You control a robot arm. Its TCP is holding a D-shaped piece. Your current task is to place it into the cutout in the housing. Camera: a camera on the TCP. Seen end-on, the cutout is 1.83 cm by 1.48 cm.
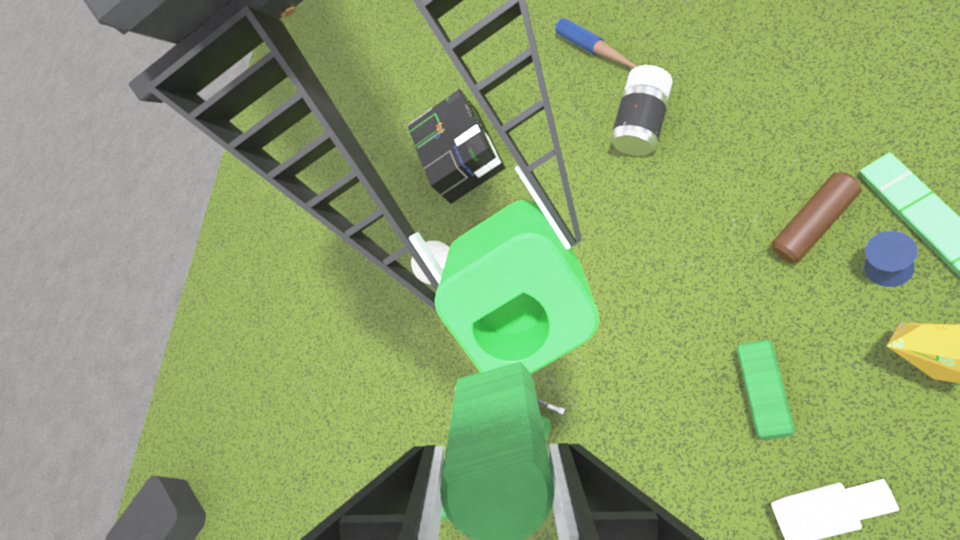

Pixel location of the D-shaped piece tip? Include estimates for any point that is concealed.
(495,389)

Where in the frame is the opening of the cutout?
(510,327)

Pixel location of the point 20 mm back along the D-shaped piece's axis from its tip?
(495,429)

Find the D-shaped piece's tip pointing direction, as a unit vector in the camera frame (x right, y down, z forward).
[0.02, -0.17, 0.99]

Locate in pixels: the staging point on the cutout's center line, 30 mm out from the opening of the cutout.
(512,390)

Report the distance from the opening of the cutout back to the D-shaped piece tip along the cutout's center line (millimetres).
24.3

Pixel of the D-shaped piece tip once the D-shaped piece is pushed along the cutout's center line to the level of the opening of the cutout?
(496,338)

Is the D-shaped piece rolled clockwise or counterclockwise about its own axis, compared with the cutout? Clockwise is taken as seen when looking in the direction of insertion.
Clockwise

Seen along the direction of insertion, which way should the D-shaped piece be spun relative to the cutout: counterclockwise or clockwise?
It should be spun counterclockwise.

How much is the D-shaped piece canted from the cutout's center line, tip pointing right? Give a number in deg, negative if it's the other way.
-1

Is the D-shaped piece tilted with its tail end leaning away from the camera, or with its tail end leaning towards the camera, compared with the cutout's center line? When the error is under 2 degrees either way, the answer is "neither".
Towards
